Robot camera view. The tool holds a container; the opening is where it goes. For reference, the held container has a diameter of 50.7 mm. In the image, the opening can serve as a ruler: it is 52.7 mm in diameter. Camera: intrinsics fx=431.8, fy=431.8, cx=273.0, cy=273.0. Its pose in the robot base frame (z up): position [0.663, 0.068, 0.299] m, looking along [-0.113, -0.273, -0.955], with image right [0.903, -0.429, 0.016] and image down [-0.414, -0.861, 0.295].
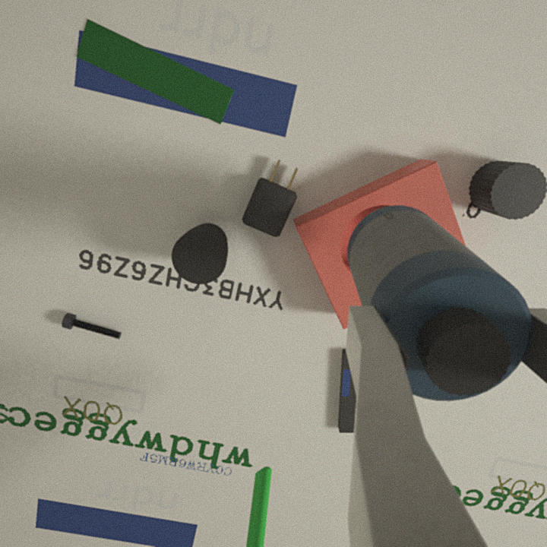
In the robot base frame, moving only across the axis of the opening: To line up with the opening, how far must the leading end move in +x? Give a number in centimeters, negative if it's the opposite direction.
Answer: 0.09
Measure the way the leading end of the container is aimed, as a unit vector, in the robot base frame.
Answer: [0.09, 0.02, -1.00]
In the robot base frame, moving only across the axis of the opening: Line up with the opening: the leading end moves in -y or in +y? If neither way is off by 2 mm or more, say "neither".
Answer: -y
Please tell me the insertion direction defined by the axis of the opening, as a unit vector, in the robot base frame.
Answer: [0.00, 0.00, -1.00]
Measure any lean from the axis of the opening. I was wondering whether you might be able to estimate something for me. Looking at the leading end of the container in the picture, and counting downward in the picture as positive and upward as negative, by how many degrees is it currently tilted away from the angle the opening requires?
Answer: -3°
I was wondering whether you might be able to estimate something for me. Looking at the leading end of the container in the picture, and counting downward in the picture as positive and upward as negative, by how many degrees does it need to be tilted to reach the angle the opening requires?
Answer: +3°
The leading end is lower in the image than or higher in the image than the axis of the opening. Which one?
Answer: higher
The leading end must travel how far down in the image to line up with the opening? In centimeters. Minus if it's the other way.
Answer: 0.77
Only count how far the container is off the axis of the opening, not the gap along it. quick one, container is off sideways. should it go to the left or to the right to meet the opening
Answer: to the right
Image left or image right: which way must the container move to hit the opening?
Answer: Image right
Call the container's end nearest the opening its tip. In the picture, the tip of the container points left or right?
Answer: right
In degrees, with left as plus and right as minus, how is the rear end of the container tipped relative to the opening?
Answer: +4°
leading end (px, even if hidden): [393, 250]
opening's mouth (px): [381, 245]
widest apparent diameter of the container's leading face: 88 px
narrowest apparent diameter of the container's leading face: 79 px
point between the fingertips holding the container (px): [444, 329]
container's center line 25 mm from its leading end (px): [403, 265]
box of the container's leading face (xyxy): [350, 208, 436, 289]
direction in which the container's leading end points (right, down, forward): [0.06, -0.35, 0.93]
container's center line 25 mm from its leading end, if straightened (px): [407, 262]
